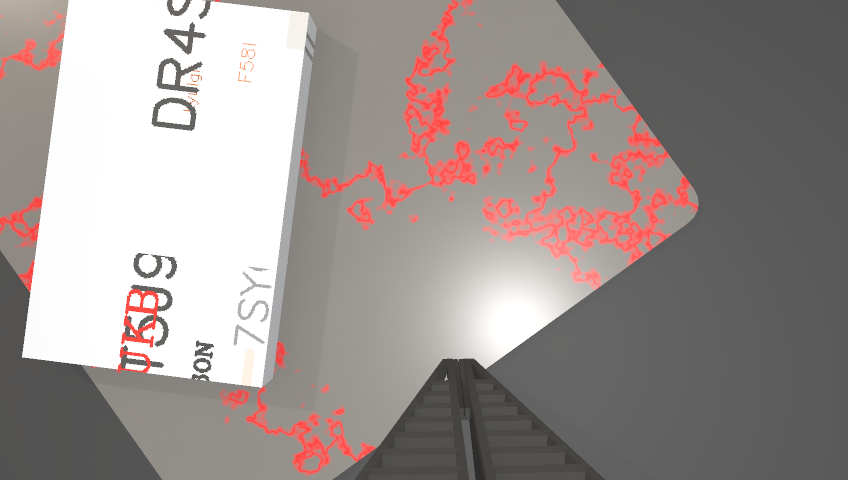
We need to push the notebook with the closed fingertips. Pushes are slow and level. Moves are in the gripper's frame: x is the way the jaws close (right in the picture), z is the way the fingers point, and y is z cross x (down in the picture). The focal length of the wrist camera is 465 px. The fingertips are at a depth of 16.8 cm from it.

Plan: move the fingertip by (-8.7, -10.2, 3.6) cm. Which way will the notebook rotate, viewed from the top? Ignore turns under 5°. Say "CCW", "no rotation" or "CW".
CCW

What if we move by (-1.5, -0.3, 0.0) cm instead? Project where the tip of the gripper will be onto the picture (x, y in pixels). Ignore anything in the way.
(416, 356)
